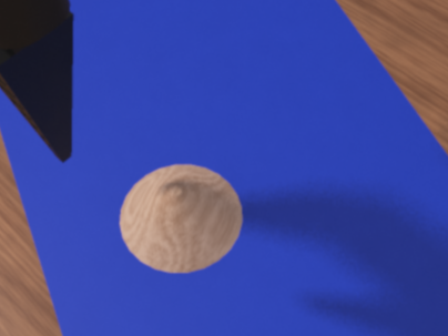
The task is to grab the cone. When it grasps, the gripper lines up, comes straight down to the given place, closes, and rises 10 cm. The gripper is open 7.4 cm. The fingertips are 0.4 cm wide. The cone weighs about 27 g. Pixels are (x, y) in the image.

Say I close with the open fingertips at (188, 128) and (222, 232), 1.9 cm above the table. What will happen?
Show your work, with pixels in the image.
Way in: clear.
Between the pads: nothing. They close 0.1 cm short of it.
Answer: The fingers miss it, and close on air.
